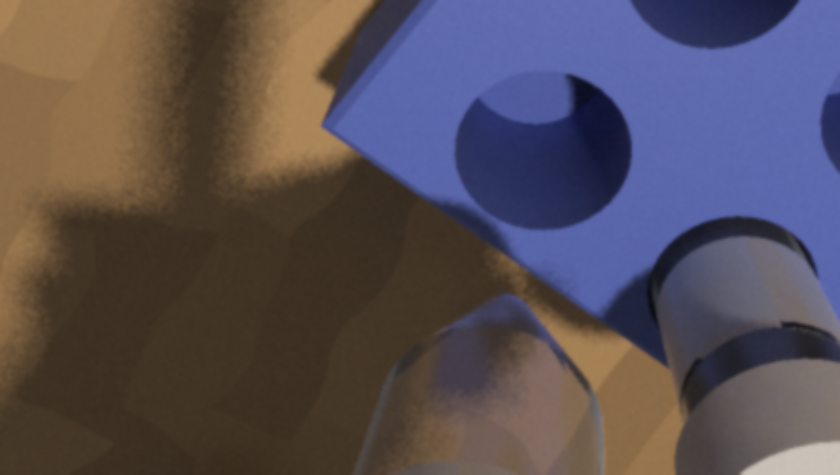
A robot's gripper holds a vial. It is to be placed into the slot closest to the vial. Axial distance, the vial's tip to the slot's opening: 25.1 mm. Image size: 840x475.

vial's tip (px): (506, 315)
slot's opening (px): (543, 152)
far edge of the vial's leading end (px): (507, 336)
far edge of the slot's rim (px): (545, 230)
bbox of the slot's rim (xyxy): [454, 70, 631, 230]
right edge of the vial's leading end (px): (530, 315)
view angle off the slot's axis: 27°
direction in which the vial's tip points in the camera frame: [0.12, -0.25, 0.96]
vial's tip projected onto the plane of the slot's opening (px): (506, 218)
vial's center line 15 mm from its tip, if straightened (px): (506, 392)
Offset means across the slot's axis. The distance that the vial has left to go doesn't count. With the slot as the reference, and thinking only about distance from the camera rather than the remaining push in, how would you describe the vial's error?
Further from the camera than the target
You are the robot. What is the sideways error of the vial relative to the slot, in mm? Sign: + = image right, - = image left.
-6.1 mm
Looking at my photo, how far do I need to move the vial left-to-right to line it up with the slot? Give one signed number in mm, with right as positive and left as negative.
+6.1 mm
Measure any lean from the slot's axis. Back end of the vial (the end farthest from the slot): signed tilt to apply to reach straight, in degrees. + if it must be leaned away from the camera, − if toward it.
5°
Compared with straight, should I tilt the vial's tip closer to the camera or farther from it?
Closer to the camera.
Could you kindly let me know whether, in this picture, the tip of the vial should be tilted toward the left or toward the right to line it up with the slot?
The tip should be tilted toward the left.
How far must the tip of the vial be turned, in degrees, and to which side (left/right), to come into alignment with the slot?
5 degrees, left
